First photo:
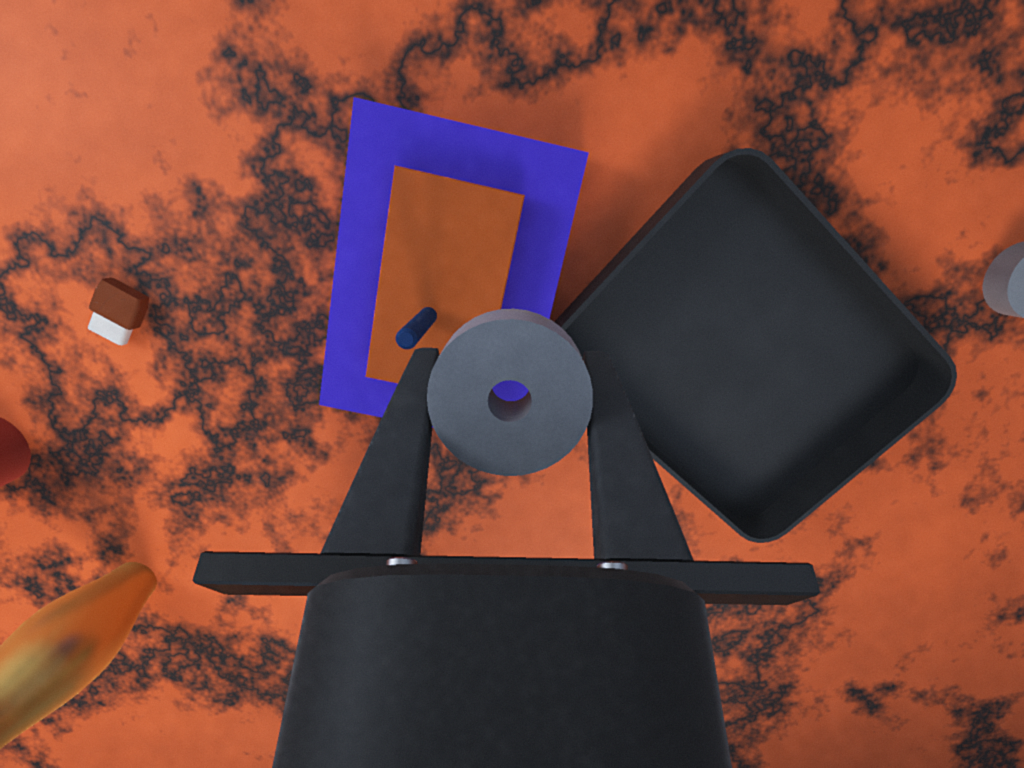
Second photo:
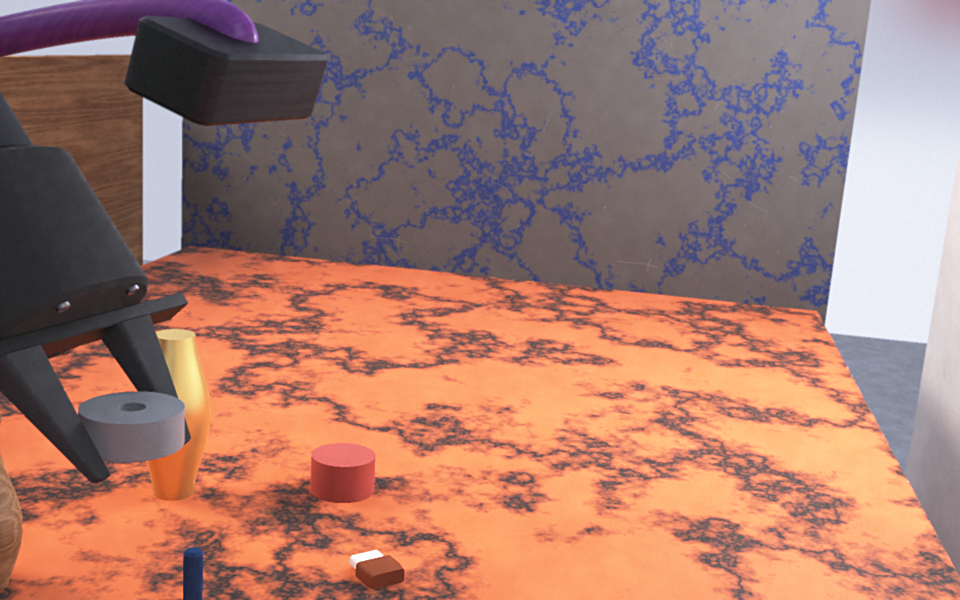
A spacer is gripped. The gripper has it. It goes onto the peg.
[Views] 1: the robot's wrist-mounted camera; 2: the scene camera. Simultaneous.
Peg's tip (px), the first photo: [405, 339]
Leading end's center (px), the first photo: [510, 382]
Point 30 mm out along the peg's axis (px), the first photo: [386, 360]
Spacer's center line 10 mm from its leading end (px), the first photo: [510, 395]
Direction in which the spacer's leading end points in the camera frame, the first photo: [0.02, -0.30, 0.95]
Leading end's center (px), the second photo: [132, 444]
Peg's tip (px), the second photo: [193, 550]
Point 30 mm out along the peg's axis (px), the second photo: [194, 481]
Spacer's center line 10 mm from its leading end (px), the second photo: [132, 418]
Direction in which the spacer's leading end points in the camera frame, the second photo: [-0.07, 0.98, 0.21]
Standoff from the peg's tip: 58.6 mm
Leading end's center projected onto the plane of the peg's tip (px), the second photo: [132, 590]
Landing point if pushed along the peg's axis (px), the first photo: [511, 334]
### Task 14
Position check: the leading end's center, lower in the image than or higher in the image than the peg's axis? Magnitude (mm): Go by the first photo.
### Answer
1.8 mm higher
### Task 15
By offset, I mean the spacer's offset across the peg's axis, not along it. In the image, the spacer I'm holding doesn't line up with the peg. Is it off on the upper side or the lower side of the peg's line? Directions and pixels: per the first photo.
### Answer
upper
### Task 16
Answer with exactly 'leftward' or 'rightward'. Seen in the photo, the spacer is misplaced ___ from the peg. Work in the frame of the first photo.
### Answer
rightward
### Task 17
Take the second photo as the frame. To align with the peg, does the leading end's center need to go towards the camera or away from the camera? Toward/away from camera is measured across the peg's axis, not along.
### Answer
Away
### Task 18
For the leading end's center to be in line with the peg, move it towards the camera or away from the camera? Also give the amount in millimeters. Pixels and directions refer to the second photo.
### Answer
30.3 mm away
